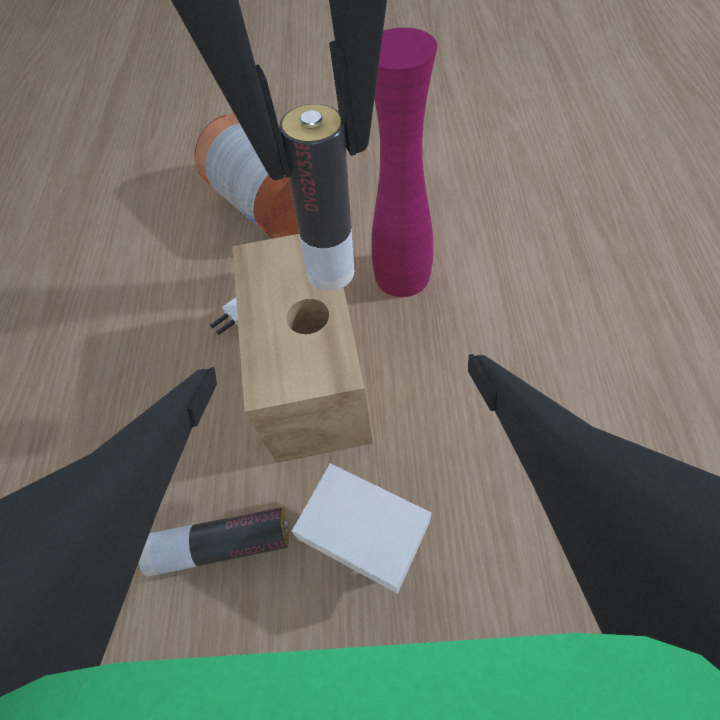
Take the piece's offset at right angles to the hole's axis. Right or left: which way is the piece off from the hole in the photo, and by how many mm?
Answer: Right, 10 mm
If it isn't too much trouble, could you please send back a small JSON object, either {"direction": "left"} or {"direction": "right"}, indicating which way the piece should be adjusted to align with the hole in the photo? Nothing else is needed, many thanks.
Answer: {"direction": "left"}
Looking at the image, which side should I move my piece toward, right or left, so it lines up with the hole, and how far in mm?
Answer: Left, 10 mm
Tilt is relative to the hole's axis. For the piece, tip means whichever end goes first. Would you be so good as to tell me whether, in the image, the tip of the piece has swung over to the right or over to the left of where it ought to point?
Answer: It has swung 2° over to the left.
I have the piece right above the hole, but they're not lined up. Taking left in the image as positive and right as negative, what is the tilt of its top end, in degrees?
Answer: -2°
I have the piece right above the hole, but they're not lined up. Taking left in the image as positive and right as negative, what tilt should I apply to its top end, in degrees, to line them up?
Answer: 2°
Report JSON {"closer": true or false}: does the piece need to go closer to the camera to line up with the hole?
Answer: {"closer": false}
